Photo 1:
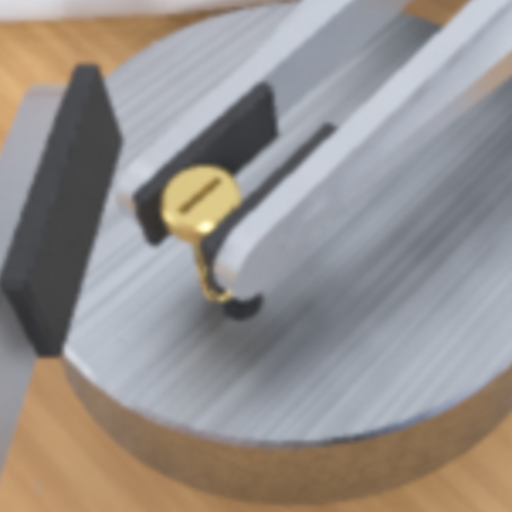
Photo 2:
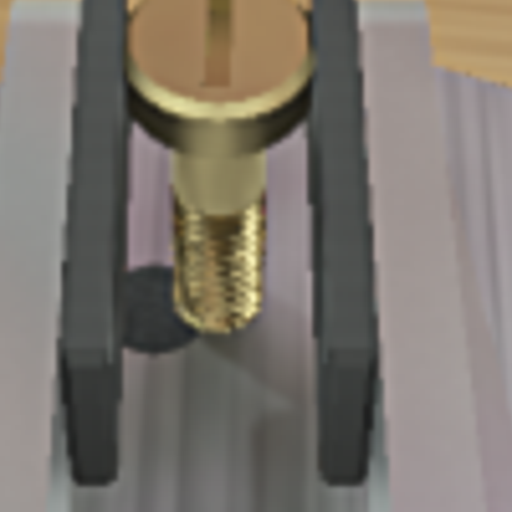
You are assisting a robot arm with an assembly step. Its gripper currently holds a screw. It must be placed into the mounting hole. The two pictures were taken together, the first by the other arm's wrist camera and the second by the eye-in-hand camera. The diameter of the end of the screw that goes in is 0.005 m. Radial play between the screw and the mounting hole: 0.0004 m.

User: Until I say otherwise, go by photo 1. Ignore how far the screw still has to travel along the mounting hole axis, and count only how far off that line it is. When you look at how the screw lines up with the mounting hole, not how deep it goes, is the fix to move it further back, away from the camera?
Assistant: No
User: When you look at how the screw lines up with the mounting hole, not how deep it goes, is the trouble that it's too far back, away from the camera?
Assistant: Yes
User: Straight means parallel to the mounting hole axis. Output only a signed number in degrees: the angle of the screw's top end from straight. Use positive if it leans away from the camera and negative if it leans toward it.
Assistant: -2
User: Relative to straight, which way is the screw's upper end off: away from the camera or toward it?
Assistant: Its upper end is off toward the camera.
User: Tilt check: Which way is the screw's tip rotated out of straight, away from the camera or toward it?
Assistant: The tip is rotated 2° away from the camera.
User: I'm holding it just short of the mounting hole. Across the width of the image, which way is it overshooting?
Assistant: To the left.
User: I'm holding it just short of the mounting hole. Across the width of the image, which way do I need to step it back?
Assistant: To the right.
